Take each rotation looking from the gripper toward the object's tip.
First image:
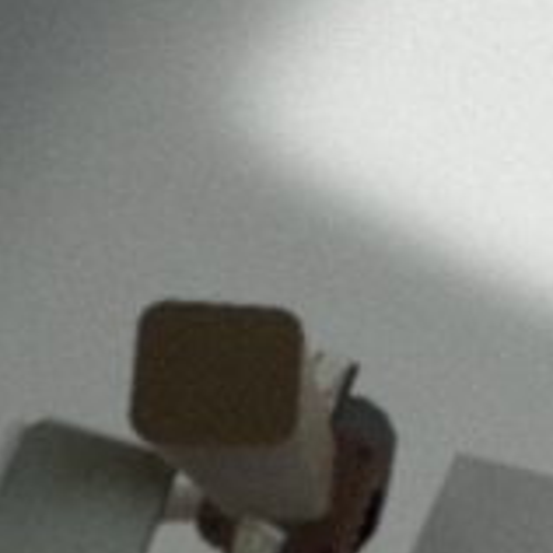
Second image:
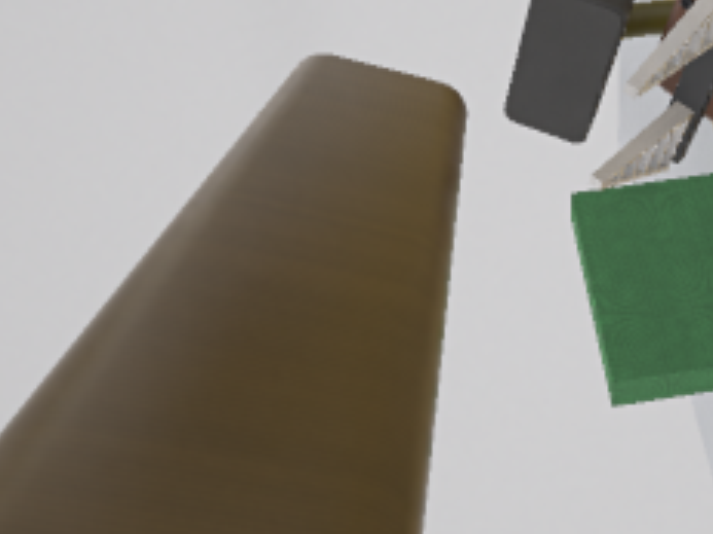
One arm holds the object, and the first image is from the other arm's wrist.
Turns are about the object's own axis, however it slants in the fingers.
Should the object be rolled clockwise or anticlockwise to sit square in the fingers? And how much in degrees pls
anticlockwise, 16°

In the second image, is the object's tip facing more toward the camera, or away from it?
away
